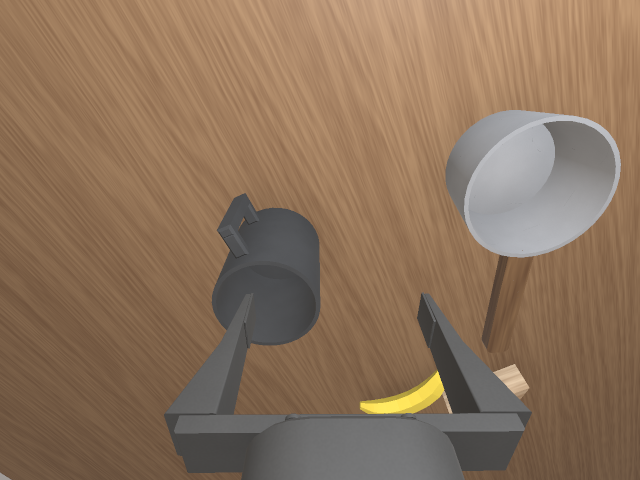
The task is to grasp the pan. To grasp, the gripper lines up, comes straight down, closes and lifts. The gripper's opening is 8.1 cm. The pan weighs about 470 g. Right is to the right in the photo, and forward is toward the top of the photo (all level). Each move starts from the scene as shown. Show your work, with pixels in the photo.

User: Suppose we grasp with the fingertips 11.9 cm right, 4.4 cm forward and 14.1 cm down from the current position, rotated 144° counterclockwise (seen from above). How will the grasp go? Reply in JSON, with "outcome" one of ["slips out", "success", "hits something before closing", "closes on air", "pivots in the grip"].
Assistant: Open fingertips: (444, 112) and (513, 174)
Their height above the table: 4.5 cm
Way in: clear.
The fingers overlap it by 2.3 cm from their tips.
Width at the pads: 0.5 cm
Once gripped, the pads press on it about 5° from head-on.
Weight: about 470 g
Center of mass: (512, 185), 6.0 cm horizontally from the middle of where it's gripped
The pads can hold that.
Answer: {"outcome": "success"}

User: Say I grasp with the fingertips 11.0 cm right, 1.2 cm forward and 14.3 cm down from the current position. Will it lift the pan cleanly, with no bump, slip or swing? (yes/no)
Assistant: Open fingertips: (411, 181) and (508, 181)
Their height above the table: 4.3 cm
Way in: clear.
The fingers overlap it by 2.5 cm from their tips.
Width at the pads: 0.5 cm
Once gripped, the pads press on it about 5° from head-on.
Weight: about 470 g
Center of mass: (512, 185), 5.6 cm horizontally from the middle of where it's gripped
The pads can hold that.
Answer: yes

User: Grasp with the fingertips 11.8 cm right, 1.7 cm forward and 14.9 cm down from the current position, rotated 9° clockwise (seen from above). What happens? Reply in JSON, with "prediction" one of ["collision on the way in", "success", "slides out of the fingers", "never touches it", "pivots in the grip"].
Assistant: Open fingertips: (422, 166) and (513, 182)
Their height above the table: 3.8 cm
Way in: clear.
The fingers overlap it by 3.1 cm from their tips.
Width at the pads: 0.6 cm
Once gripped, the pads press on it about 5° from head-on.
Weight: about 470 g
Center of mass: (512, 185), 5.6 cm horizontally from the middle of where it's gripped
The pads can hold that.
Answer: {"prediction": "success"}
